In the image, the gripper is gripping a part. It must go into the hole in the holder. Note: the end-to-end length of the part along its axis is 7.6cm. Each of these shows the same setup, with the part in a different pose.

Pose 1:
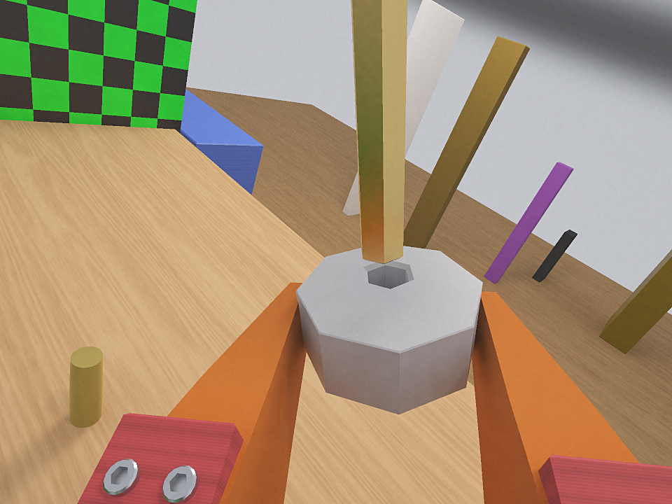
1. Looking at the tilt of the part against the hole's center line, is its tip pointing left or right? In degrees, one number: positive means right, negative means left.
0.0
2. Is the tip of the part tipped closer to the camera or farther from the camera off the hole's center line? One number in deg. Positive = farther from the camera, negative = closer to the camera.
0.0
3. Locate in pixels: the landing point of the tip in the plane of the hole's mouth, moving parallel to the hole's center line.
[381, 282]

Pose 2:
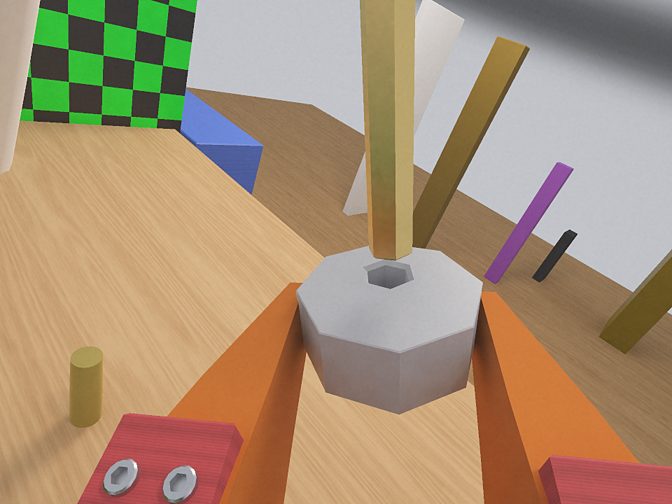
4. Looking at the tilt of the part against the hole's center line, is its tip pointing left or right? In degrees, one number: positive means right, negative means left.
+0.6
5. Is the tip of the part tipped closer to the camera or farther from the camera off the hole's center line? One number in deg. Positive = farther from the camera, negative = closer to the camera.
-4.9
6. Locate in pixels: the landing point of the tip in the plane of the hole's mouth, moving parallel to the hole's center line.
[390, 278]

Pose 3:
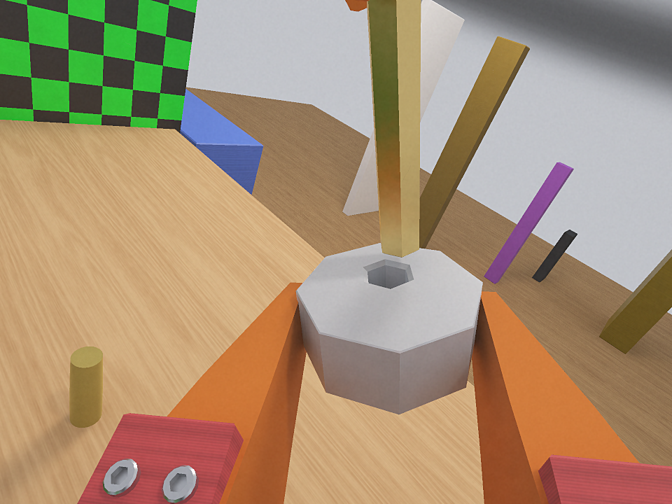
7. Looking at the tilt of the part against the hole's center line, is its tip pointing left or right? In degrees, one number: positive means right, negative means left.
+1.9
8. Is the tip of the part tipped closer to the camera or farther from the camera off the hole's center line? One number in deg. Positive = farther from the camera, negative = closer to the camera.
+5.2
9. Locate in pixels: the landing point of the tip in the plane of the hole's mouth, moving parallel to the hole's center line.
[399, 263]

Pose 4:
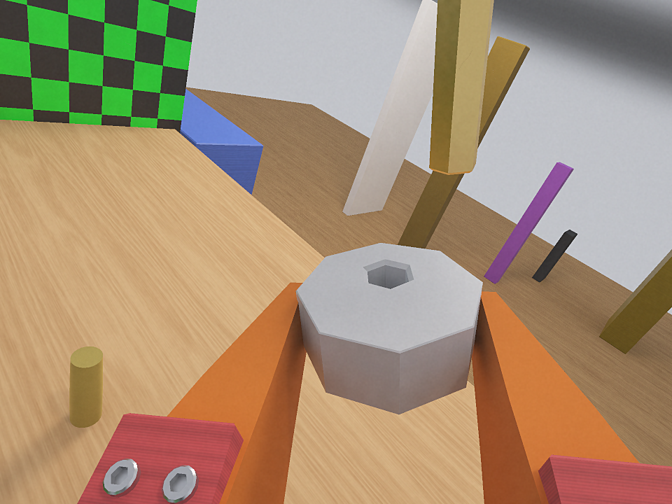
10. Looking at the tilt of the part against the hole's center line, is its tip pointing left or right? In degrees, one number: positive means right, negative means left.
-0.1
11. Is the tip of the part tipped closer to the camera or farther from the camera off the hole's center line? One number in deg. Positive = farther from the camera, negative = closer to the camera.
+0.2
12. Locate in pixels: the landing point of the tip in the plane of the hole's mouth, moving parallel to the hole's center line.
[444, 267]

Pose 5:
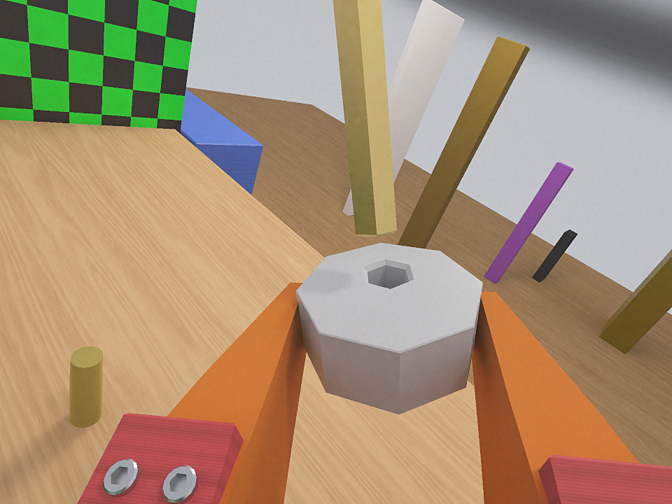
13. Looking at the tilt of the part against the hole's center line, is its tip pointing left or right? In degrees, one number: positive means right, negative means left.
+3.7
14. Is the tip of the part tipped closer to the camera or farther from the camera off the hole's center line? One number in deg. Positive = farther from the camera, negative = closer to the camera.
-13.7
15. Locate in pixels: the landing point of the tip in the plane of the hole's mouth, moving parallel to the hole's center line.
[376, 280]

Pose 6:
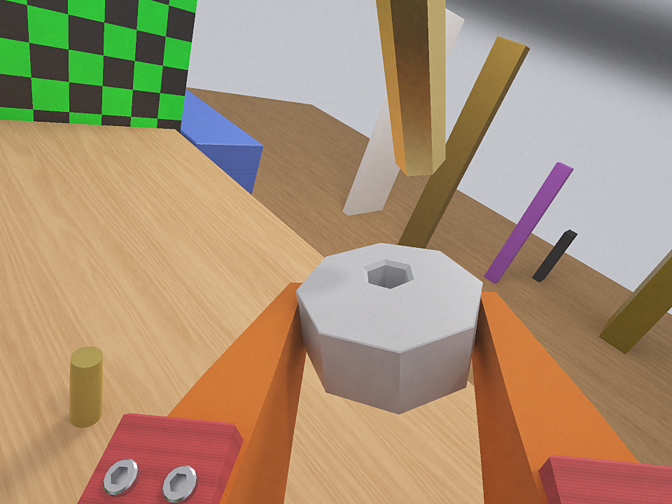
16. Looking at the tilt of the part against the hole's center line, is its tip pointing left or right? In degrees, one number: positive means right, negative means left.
+5.3
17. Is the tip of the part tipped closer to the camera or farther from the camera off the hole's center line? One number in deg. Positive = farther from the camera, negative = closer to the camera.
+21.8
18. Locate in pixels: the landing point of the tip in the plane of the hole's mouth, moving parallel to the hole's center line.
[416, 271]

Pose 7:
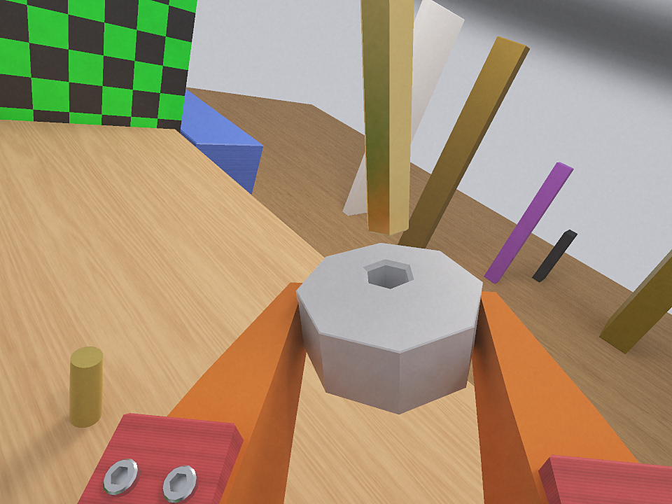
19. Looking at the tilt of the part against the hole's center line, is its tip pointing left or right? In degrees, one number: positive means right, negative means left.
0.0
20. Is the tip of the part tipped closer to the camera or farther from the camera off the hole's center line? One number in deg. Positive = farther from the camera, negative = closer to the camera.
0.0
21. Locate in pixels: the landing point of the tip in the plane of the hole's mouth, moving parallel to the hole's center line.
[387, 273]

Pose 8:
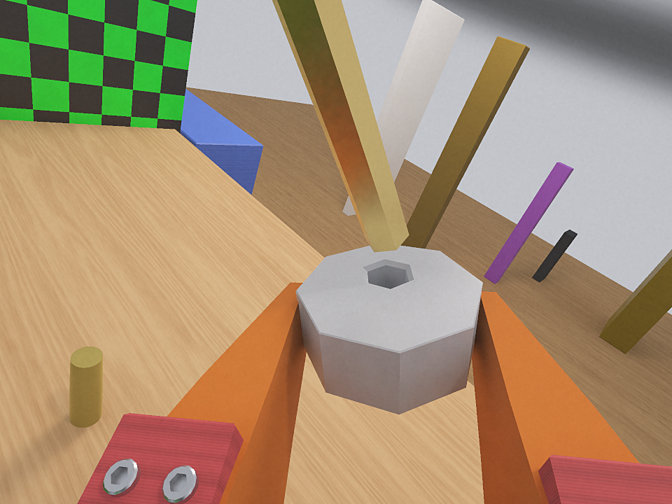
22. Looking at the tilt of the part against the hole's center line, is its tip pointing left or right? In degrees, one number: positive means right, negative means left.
+13.6
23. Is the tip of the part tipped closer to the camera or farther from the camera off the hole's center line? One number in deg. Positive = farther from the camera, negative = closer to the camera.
+15.8
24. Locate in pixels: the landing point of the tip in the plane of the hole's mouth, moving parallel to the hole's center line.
[388, 272]
